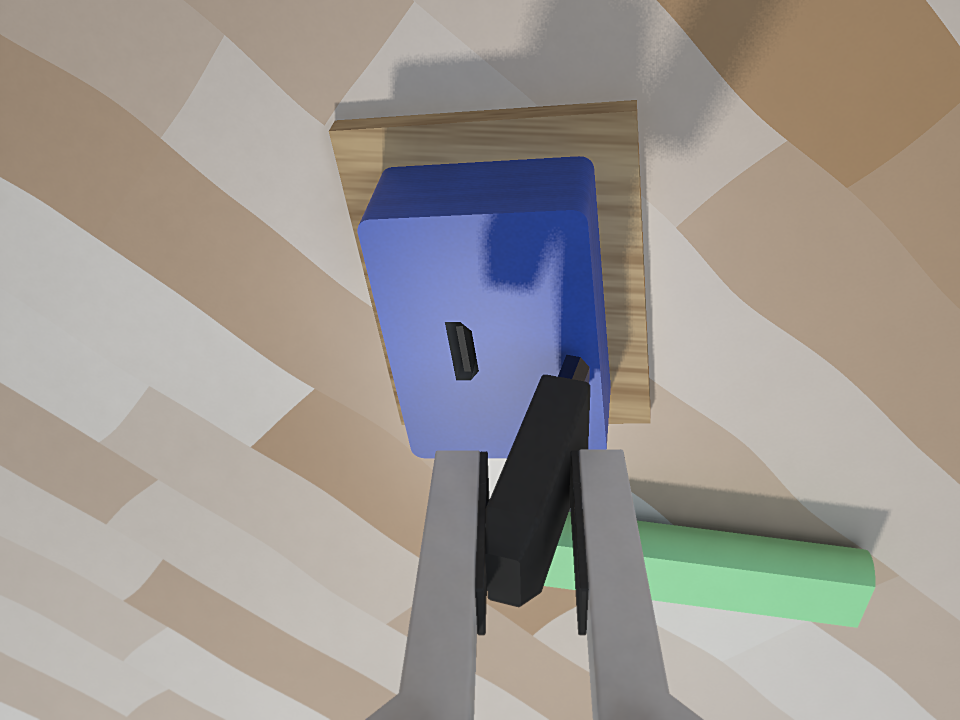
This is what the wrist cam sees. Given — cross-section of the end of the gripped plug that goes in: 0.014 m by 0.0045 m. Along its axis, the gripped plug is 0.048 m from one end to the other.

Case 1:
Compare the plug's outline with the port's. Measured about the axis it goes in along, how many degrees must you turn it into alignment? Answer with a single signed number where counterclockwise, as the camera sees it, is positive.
+6 degrees

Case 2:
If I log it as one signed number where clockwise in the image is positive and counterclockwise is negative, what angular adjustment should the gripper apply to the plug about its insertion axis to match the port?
-6°

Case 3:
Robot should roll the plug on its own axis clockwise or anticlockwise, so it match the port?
anticlockwise

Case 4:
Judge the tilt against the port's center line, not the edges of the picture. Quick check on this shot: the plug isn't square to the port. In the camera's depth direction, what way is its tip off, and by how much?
Toward the camera, 4°

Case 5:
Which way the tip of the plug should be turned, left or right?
It should be turned to the left.

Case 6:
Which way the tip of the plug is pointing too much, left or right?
It points too much to the right.

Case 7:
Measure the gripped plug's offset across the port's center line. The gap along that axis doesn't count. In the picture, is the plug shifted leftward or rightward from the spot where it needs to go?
It's shifted rightward.

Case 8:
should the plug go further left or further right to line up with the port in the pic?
further left
